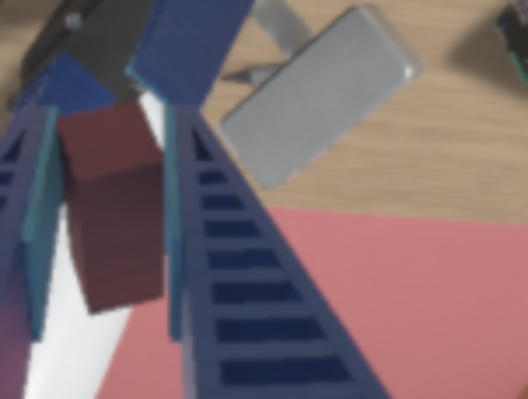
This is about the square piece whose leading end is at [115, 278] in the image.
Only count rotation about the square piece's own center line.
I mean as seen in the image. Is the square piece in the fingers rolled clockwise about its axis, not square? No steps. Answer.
no
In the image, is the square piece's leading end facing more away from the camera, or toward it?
away
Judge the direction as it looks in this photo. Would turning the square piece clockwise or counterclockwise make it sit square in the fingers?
clockwise
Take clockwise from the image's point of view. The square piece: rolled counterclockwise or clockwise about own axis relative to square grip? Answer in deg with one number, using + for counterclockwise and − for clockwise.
17
